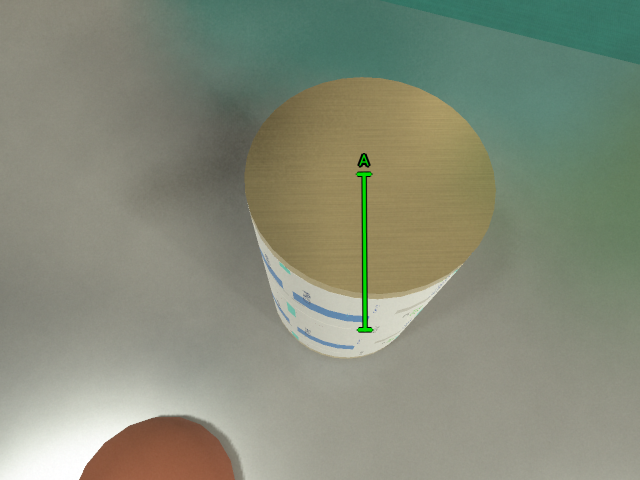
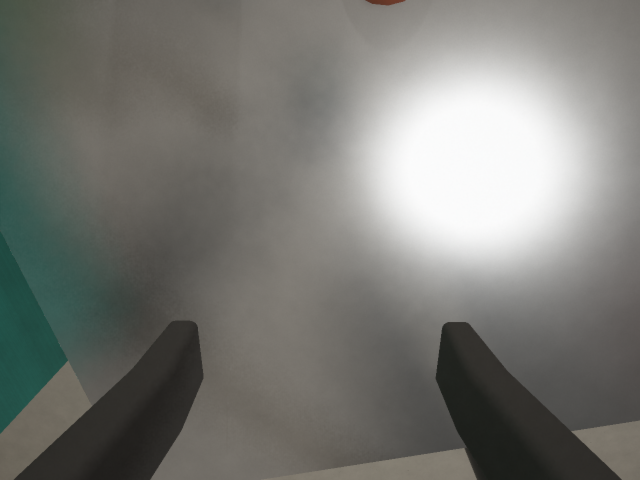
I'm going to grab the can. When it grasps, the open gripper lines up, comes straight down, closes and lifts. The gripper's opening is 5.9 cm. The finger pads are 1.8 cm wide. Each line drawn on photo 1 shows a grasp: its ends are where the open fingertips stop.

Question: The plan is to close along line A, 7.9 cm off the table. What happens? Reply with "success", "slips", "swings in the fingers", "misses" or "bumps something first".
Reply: bumps something first

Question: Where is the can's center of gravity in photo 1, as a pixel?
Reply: [353, 245]
